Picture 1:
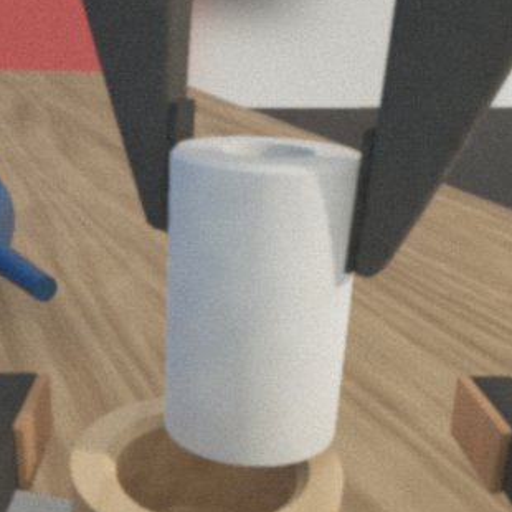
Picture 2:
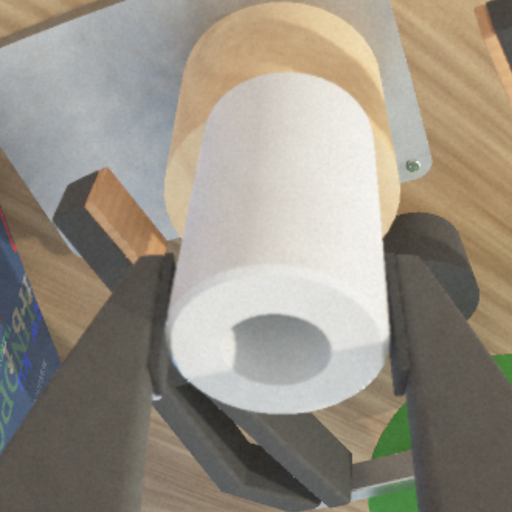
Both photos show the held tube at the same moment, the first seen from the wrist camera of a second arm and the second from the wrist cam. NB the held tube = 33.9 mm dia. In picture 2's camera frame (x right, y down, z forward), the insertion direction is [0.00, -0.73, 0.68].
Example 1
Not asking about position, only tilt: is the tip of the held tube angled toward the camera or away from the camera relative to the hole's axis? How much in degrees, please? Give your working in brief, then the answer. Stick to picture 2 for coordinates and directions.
Tip at [288, 146]
50 mm back along its center line: [277, 334]
If it were straight, that would be at [290, 340]
The difference has a component of 6.5 px toward the camera
At about 4.15 px/mm, that's 6.5 / 4.15 = 1.6 mm
Its back end leans asin(1.6 / 50) = 2° that way, so its tip points away from the camera
Final answer: Away, 2°
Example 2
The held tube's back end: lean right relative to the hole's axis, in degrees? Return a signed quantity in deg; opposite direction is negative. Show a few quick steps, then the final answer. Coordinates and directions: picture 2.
Tip at [288, 146]
50 mm back along its center line: [277, 334]
If it were straight, that would be at [290, 340]
The difference has a component of 13.3 px left
At about 6.51 px/mm, that's 13.3 / 6.51 = 2.0 mm
Its back end leans asin(2.0 / 50) = 2° that way, so its tip points right
Final answer: -2
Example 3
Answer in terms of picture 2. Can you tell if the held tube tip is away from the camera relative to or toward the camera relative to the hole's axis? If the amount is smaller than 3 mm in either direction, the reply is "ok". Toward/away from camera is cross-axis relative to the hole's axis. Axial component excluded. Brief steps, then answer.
Picture 2: tip at [288, 146], hole at [282, 198]
Picture 1: tip at [248, 421], hole at [207, 460]
Let g be the gap along the axis, d the offset away from picture 2's camera, and s the offset to the right in picture 2
s ≈ 1.4 mm
In picture 2 it looks -10.6 mm out along the axis: 0.65 g + 0.76 d = -10.6
In picture 1 it looks 8.3 mm out along the axis: 0.84 g - 0.5 d - 0.24 s = 8.3
Solving: g = 1.3 mm, d = -15.1 mm
Final answer: Toward
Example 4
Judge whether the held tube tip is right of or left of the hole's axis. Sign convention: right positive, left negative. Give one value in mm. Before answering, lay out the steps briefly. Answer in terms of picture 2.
Tip at [288, 146], hole at [282, 198]
Gap along the axis ≈ 1.3 mm
Pushed straight in, it lands at [288, 142]
Its miss has a component of 6.6 px right
Scale that way ≈ 4.84 px/mm
Offset = 6.6 / 4.84 = 1.4 mm
Final answer: 1.4
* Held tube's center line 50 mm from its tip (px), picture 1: [266, 170]
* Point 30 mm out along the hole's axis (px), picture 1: [218, 312]
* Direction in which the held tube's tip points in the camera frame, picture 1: [-0.04, 0.92, 0.38]
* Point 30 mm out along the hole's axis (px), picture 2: [282, 303]
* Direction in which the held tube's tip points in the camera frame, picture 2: [0.04, -0.71, 0.70]
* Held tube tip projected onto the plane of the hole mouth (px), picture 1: [248, 427]
